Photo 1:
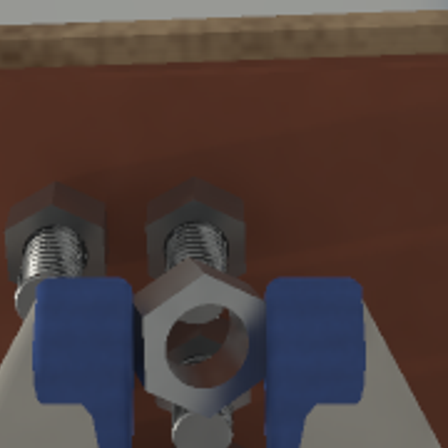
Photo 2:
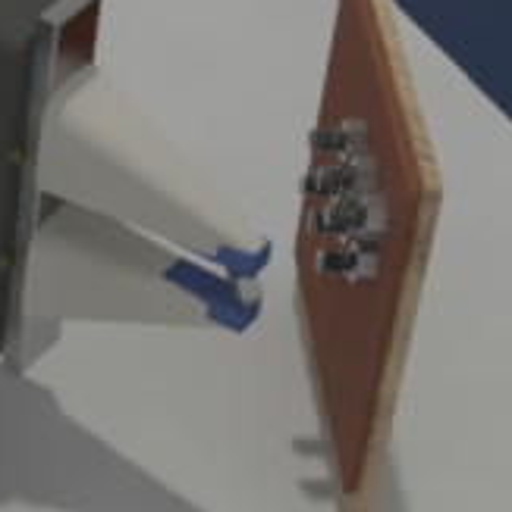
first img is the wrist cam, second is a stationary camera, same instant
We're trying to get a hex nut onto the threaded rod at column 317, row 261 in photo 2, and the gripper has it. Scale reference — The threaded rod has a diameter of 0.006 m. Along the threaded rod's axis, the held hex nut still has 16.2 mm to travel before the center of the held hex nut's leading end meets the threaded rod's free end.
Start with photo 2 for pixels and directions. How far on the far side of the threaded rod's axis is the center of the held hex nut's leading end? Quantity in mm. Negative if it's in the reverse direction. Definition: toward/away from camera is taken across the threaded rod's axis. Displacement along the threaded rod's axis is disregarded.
-6

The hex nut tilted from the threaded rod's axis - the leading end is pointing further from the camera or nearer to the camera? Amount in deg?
further, 2 degrees

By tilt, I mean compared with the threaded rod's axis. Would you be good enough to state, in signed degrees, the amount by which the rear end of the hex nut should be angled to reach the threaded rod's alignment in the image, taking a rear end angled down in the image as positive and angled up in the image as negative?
-21°

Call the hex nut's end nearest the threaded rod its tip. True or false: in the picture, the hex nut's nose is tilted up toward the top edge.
True
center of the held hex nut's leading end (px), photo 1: [190, 324]
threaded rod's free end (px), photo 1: [196, 298]
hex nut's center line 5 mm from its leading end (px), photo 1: [206, 345]
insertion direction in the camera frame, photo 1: [0.00, -0.33, 0.94]
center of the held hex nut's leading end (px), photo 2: [254, 280]
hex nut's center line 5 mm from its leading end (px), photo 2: [234, 287]
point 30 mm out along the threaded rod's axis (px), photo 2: [193, 257]
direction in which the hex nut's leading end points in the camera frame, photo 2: [0.94, -0.33, 0.04]
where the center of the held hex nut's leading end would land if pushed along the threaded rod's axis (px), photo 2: [322, 282]
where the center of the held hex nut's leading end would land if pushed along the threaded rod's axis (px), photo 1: [191, 220]
